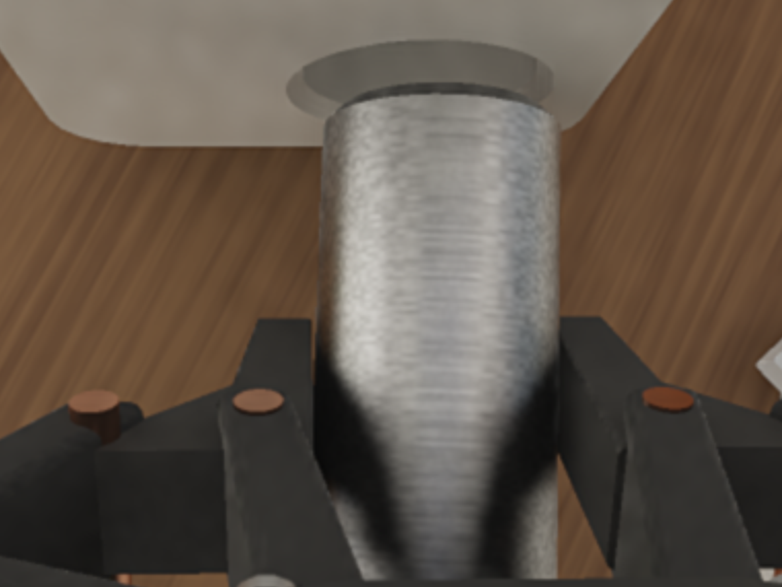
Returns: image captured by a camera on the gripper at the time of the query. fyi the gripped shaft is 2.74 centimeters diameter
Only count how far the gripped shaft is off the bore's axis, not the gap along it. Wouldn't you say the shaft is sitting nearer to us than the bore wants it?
Yes
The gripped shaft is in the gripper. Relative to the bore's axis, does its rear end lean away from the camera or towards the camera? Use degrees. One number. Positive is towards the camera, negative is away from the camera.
-0.7
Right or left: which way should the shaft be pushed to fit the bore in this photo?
It should be pushed to the left.
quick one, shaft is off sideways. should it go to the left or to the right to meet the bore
to the left
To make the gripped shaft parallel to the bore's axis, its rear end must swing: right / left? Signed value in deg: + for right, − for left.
2.6
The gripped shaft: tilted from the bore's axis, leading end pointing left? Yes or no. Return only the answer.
no
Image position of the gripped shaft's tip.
(441, 115)
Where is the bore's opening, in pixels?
(419, 90)
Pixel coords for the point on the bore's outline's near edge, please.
(417, 47)
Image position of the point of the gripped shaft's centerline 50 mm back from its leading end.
(430, 552)
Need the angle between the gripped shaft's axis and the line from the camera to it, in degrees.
72.7°
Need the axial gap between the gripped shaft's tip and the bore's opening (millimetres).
3.5 mm
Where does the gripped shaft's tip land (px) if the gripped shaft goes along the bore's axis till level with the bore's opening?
(440, 86)
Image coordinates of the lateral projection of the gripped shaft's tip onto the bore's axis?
(419, 119)
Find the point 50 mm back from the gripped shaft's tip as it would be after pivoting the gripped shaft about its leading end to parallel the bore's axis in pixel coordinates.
(451, 553)
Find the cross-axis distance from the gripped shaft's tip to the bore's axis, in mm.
2.8 mm
